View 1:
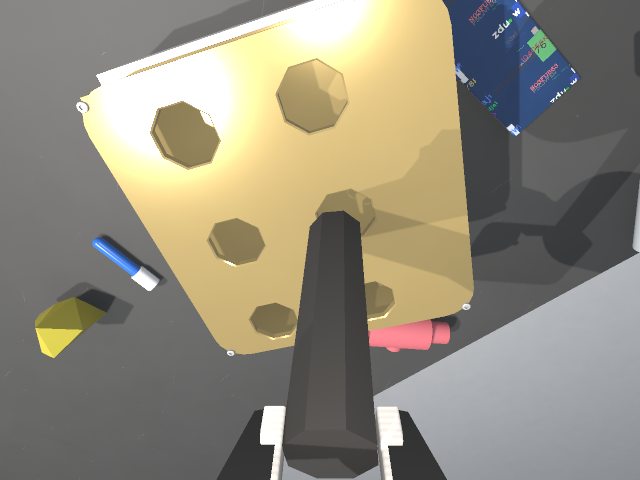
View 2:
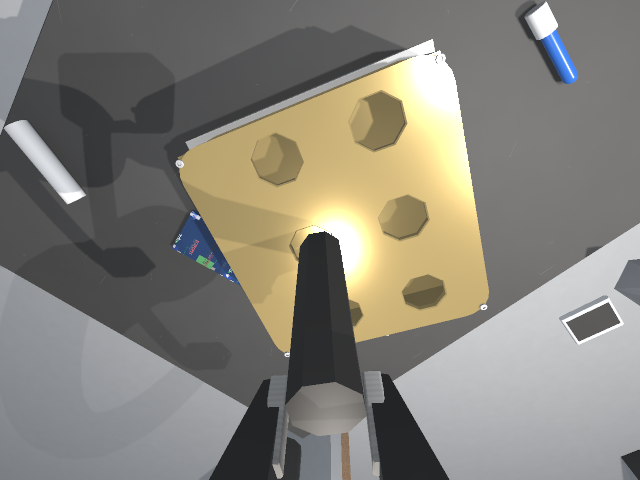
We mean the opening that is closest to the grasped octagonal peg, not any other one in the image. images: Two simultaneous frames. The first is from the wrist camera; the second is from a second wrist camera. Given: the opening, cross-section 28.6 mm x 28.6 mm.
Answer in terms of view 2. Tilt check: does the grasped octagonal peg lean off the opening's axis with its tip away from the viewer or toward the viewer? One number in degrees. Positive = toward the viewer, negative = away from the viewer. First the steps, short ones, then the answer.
Tip at (320,249)
50 mm back along its center line: (322,298)
If it were straight, that would be at (318,299)
The difference has a component of 1.8 px toward the viewer
At about 1.64 px/mm, that's 1.8 / 1.64 = 1.1 mm
Its back end leans asin(1.1 / 50) = 1° that way, so its tip points away from the viewer
Final answer: -1

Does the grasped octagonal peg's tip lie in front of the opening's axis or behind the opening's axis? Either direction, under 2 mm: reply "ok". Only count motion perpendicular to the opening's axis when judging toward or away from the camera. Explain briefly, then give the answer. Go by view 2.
View 2: tip at (320,249), opening at (313,246)
View 1: tip at (335,233), opening at (346,216)
Let g be the gap along the axis, d the offset away from view 2's camera, and s the offset to the right in view 2
s ≈ 5.1 mm
In view 2 it looks 1.4 mm out along the axis: 0.48 g + 0.88 d - 0.02 s = 1.4
In view 1 it looks 7.5 mm out along the axis: 0.49 g - 0.84 d - 0.24 s = 7.5
Solving: g = 10.7 mm, d = -4.1 mm
Final answer: In front

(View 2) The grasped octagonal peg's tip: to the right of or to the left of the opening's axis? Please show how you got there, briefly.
Tip at (320,249), opening at (313,246)
Gap along the axis ≈ 10.6 mm
Pushed straight in, it lands at (321,242)
Its miss has a component of 7.7 px to the right
Scale that way ≈ 1.5 px/mm
Offset = 7.7 / 1.5 = 5.1 mm
Final answer: Right

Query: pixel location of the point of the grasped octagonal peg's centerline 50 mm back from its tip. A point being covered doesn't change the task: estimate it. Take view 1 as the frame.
(334,301)

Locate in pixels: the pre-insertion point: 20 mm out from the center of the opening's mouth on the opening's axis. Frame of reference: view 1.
(348,237)

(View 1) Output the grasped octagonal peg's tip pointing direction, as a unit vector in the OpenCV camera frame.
[0.05, -0.56, 0.83]

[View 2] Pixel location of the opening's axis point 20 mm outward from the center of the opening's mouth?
(311,262)

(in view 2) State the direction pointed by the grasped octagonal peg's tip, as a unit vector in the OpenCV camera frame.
[0.00, -0.44, 0.90]

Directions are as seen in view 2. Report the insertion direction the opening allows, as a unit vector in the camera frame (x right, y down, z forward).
[0.04, -0.46, 0.89]

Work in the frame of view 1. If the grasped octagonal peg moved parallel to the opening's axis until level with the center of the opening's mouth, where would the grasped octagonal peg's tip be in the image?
(335,222)
